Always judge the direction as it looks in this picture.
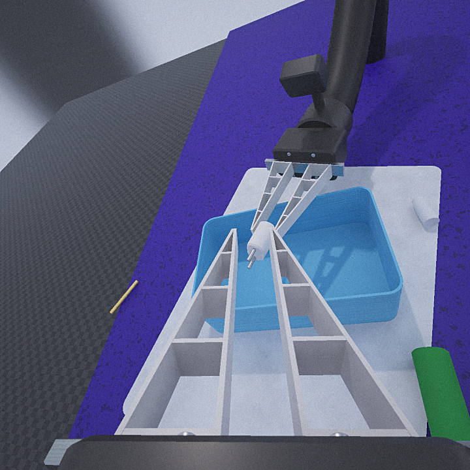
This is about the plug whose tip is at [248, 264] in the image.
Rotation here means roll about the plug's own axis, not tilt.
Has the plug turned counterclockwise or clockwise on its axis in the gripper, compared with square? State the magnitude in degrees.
clockwise, 17 deg
